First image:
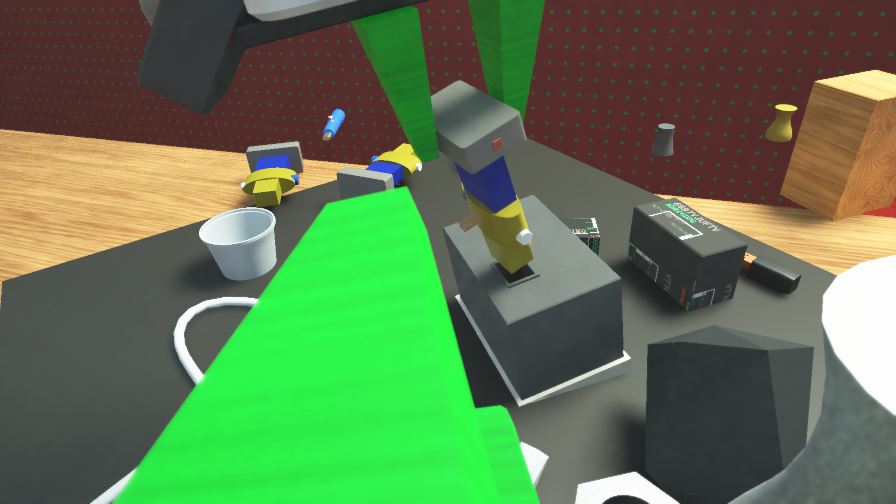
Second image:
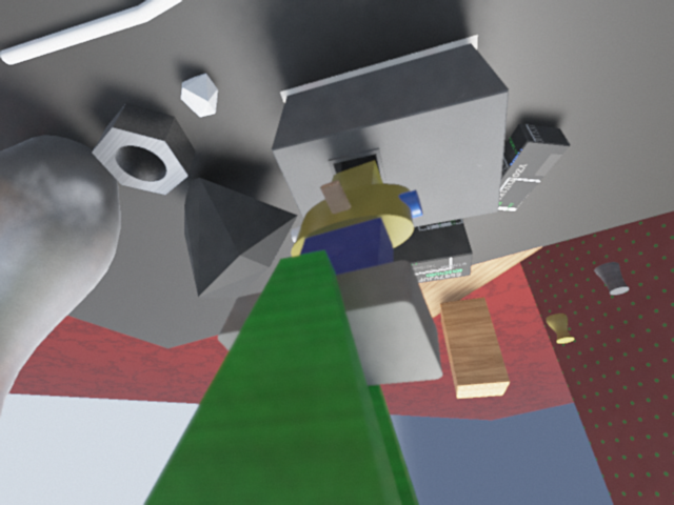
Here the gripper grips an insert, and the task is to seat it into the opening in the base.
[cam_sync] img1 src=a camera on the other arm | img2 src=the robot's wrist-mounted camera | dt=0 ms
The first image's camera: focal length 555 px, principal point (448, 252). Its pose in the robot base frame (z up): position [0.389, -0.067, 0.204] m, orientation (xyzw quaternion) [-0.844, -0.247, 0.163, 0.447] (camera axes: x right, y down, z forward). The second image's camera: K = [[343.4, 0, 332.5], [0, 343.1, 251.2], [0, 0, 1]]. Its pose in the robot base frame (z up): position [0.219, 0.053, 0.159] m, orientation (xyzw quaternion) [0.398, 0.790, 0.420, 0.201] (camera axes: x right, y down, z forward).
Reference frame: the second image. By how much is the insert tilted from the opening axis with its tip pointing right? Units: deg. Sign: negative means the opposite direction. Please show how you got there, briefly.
Tip at (359, 180)
50 mm back along its center line: (344, 265)
If it were straight, that would be at (364, 281)
The difference has a component of 19.4 px left
At about 3.52 px/mm, that's 19.4 / 3.52 = 5.5 mm
Its rear end leans asin(5.5 / 50) = 6° that way, so its tip points right
So: 6
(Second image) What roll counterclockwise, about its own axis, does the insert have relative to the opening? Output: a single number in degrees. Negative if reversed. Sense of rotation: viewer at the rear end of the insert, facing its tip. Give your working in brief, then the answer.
Across its tip, its midline runs from (341, 187) to (379, 174)
Matched to the opening, that would run from (340, 184) to (380, 177)
So it's rolled about 9° counterclockwise
So: 9
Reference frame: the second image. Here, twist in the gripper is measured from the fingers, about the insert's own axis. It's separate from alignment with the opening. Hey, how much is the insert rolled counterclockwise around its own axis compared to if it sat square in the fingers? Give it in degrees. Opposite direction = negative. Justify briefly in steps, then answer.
Across its tip, its midline runs from (341, 187) to (379, 174)
Square in the fingers, that would run from (340, 184) to (380, 177)
So it's rolled about 10° counterclockwise
So: 10
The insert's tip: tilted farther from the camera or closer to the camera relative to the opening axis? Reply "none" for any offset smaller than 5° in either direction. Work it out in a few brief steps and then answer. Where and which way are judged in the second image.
Tip at (359, 180)
50 mm back along its center line: (344, 265)
If it were straight, that would be at (364, 281)
The difference has a component of 14.9 px closer to the camera
At about 2.25 px/mm, that's 14.9 / 2.25 = 6.6 mm
Its rear end leans asin(6.6 / 50) = 8° that way, so its tip points farther from the camera
So: farther
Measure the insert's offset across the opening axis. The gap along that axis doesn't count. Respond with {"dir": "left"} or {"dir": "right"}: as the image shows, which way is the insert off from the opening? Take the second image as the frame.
{"dir": "right"}
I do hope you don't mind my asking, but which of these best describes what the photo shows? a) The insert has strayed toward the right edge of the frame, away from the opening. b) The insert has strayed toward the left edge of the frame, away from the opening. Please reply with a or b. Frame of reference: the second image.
a
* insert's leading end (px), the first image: (512, 257)
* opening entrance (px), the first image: (514, 268)
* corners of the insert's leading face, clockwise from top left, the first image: (492, 256), (512, 242), (532, 259), (511, 274)
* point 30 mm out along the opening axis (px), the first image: (505, 215)
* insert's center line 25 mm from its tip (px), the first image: (498, 218)
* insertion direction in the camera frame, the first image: [0.20, 0.79, 0.58]
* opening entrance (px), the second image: (357, 172)
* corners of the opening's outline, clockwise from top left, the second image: (332, 163), (376, 153), (382, 181), (341, 189)
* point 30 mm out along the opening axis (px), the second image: (359, 222)
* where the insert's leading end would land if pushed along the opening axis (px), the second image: (359, 172)
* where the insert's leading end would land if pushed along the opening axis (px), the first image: (513, 267)
